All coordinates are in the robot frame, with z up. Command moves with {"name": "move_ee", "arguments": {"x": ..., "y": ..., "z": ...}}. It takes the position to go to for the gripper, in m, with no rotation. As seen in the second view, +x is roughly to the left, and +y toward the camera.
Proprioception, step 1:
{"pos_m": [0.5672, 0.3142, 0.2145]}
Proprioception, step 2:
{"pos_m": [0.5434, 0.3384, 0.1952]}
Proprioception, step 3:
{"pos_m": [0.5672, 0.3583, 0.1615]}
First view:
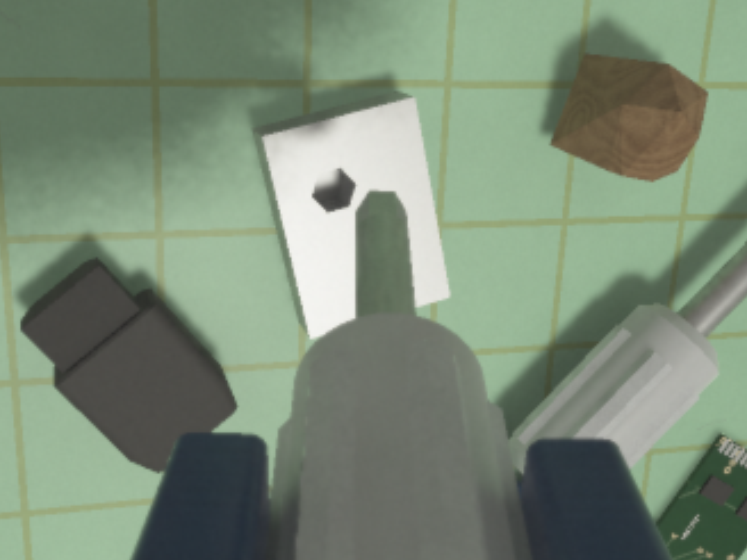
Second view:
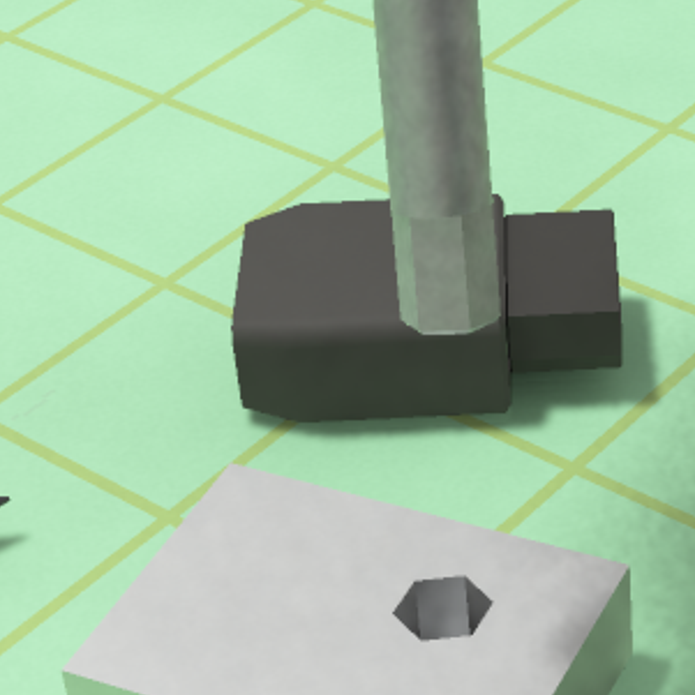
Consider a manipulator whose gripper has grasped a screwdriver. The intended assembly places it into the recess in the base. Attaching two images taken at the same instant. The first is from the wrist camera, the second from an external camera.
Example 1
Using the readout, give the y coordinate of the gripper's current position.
0.3583

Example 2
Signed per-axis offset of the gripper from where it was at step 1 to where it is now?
[0.0000, 0.0441, -0.0530]
